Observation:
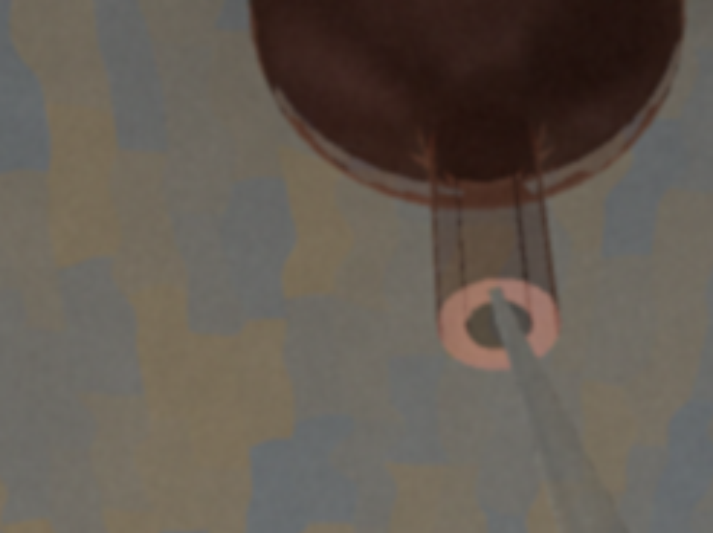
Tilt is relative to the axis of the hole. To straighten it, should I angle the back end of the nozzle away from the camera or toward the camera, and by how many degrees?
Toward the camera, 15 degrees

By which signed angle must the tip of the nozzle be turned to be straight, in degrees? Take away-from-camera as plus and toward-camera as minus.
+15°

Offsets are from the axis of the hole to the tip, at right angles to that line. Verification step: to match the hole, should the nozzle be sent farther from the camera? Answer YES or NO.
YES

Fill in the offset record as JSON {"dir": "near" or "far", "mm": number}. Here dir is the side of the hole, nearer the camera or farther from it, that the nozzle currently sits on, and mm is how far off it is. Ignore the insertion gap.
{"dir": "near", "mm": 14.7}

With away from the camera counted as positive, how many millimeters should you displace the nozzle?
14.7 mm

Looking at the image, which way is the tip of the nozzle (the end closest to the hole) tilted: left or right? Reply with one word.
left

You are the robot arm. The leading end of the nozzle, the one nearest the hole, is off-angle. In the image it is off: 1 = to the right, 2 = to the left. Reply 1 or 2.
2

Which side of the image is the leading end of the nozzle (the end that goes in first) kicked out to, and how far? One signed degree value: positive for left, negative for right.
14°
